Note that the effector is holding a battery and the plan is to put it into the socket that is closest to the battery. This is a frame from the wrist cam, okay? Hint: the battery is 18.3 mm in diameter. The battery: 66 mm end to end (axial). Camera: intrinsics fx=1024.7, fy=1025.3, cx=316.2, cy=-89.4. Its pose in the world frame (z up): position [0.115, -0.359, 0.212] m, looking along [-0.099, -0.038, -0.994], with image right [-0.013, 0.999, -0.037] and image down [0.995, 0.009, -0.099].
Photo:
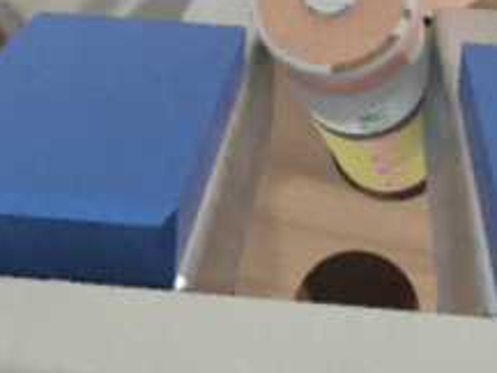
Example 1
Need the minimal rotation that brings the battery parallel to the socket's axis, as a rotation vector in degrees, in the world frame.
[-7, 20, 0]

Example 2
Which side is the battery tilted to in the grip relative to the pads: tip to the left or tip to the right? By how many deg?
right, 8°

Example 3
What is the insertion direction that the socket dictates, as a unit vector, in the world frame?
[0.00, 0.00, -1.00]

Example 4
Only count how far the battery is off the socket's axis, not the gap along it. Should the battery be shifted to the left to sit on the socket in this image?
No

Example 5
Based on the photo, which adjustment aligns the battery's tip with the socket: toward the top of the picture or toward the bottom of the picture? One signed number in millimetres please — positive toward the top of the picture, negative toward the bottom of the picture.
-0.6

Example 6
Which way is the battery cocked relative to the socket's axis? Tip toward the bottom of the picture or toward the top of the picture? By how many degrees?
down, 20°

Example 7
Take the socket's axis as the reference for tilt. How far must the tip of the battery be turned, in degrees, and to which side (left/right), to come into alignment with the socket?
7 degrees, left

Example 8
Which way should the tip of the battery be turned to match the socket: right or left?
Left
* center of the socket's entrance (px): (391, 137)
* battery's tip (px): (388, 135)
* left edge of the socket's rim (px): (328, 136)
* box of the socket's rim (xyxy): [328, 73, 454, 201]
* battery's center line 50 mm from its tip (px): (349, 36)
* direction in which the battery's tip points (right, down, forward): [0.16, 0.44, 0.89]
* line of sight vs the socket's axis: 7°

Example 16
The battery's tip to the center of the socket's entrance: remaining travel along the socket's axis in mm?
Hard to tell when looking along the axis: probably 0 to 15 mm. A look from the side would settle it.
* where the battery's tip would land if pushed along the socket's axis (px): (387, 133)
